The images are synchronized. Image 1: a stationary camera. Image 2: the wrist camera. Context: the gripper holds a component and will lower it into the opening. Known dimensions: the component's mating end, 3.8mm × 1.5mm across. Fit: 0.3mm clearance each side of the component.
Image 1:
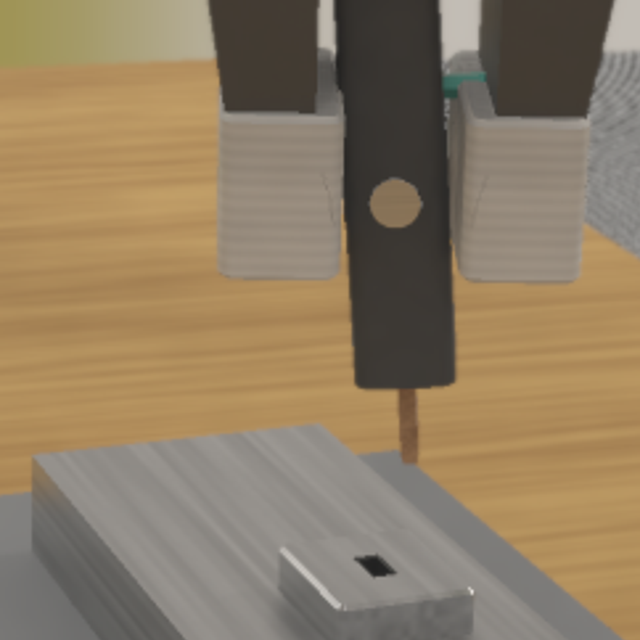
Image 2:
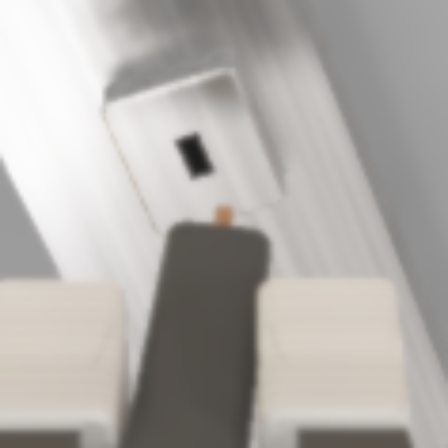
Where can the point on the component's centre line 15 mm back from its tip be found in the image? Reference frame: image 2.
(208, 324)

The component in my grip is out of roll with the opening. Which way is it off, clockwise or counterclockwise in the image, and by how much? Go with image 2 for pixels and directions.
Clockwise, by 24°.

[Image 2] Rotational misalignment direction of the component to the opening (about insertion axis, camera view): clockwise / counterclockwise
clockwise

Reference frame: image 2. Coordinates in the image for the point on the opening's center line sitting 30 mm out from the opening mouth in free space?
(188, 361)

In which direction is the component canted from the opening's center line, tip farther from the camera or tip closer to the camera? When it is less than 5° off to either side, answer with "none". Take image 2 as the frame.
none

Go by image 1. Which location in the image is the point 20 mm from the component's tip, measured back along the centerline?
(399, 237)

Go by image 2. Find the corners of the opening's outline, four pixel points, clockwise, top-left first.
(175, 140), (196, 133), (213, 172), (192, 178)

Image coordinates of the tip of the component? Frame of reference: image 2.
(224, 219)

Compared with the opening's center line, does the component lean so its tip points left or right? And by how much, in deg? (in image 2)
5° right

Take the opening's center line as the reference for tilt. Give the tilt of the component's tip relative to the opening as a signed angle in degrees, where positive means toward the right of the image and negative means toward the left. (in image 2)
+5°

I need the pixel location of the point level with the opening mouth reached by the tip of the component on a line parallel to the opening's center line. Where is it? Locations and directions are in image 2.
(224, 157)

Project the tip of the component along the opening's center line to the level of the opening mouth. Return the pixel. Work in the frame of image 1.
(406, 566)

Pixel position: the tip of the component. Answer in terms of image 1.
(410, 457)

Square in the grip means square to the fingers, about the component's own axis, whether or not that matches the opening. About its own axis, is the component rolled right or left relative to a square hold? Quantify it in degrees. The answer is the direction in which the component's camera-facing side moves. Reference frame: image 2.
5° right

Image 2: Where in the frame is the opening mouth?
(194, 156)

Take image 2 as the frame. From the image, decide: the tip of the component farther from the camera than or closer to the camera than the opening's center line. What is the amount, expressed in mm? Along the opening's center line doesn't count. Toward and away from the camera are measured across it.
0.1 mm farther

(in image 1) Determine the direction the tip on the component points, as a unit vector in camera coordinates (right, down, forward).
[0.05, 0.96, 0.29]

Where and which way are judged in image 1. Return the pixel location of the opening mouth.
(375, 565)
